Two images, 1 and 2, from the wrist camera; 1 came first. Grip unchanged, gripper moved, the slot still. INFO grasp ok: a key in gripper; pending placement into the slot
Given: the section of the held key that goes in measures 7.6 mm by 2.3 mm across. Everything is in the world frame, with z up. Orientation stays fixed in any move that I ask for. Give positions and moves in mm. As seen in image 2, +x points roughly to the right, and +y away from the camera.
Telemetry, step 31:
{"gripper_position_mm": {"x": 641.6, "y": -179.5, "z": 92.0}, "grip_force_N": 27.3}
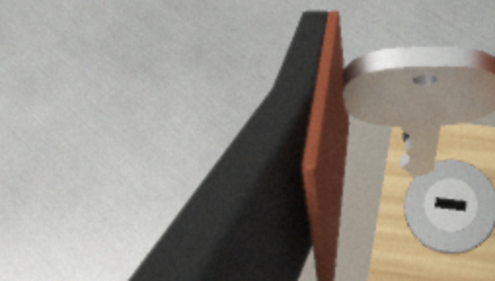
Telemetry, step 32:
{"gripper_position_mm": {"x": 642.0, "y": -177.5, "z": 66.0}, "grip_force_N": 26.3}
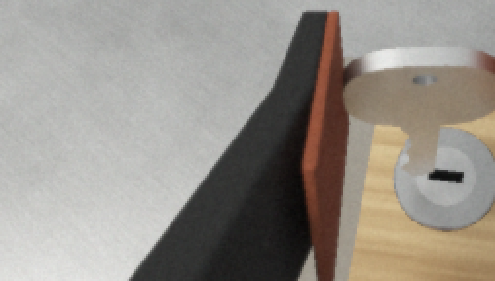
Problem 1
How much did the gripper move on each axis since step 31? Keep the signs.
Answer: {"x": 0.4, "y": 2.0, "z": -26.0}

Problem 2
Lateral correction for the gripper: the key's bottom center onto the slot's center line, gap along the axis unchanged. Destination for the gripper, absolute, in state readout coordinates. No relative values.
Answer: {"x": 648.4, "y": -176.0, "z": 66.0}

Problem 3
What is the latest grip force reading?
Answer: 26.3 N

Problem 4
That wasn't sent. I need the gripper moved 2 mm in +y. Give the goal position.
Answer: {"x": 642.0, "y": -175.5, "z": 66.0}
